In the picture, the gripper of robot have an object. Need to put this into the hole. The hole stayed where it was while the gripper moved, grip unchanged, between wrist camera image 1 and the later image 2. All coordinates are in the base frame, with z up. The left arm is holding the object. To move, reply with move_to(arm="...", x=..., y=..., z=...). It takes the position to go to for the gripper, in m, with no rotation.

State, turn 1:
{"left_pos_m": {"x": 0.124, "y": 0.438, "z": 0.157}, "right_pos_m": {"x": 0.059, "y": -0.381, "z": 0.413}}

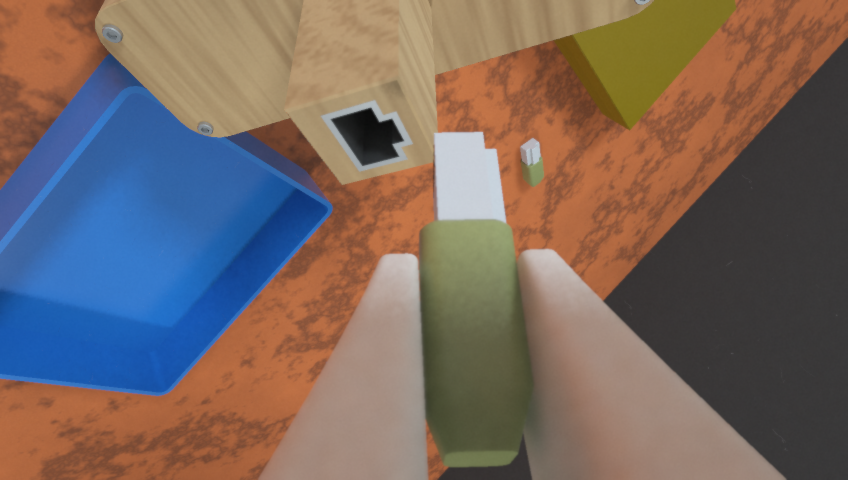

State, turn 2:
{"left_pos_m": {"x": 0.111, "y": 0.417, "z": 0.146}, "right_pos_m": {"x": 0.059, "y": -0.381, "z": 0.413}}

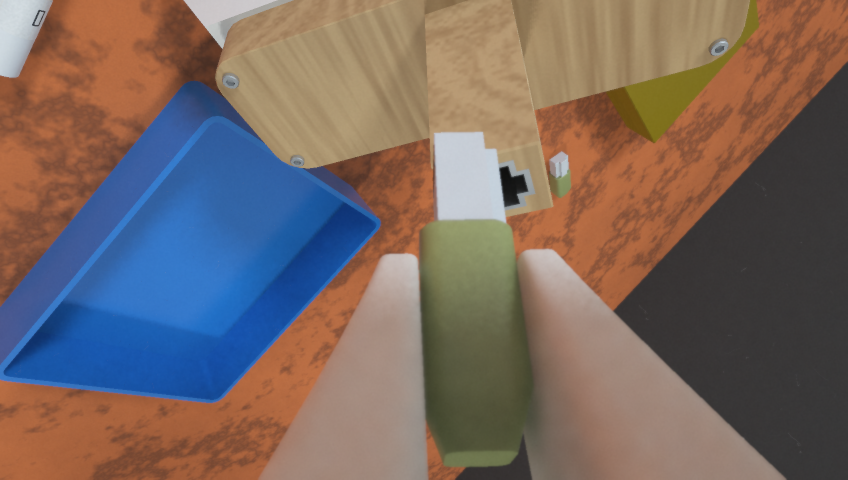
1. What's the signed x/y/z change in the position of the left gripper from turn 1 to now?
{"x": -0.013, "y": -0.021, "z": -0.011}
